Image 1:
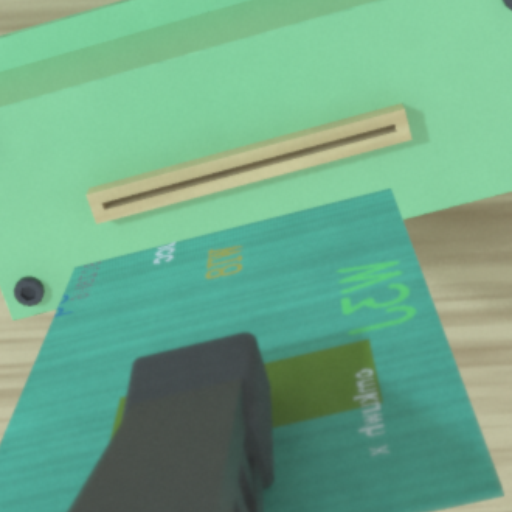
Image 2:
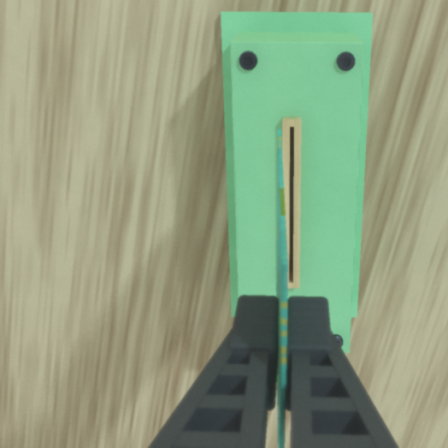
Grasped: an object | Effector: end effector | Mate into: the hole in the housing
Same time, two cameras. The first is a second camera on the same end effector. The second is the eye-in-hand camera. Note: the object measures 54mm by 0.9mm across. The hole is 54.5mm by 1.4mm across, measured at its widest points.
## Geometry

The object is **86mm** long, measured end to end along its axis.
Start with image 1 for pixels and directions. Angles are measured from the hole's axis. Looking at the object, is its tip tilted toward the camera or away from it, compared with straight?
away

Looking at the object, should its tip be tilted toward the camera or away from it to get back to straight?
toward

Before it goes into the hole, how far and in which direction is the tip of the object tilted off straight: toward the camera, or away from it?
2° away from the camera

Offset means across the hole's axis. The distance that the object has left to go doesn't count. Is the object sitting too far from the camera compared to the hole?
Yes

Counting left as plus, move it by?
-2.5 mm

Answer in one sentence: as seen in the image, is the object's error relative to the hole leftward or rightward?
Its error is leftward.
